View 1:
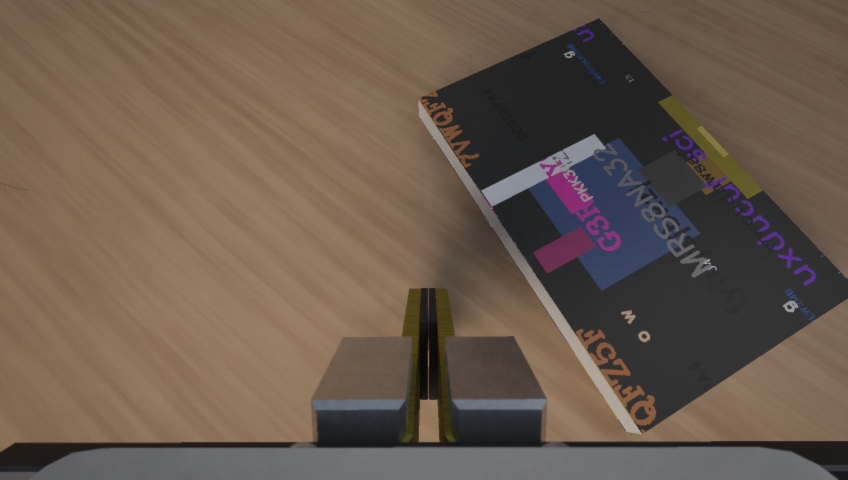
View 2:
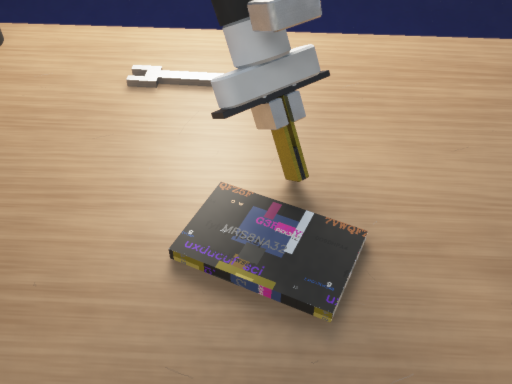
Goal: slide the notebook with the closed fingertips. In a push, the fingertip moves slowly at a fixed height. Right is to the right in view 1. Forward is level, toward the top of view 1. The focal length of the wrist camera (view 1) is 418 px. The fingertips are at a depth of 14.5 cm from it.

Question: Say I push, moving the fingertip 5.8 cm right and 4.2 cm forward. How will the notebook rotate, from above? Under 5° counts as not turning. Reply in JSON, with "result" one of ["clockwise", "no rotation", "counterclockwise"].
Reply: {"result": "no rotation"}

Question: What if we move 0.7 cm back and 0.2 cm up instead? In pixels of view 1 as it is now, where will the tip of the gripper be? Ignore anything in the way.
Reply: (428, 339)

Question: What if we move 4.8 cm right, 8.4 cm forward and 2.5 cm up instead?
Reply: (559, 73)
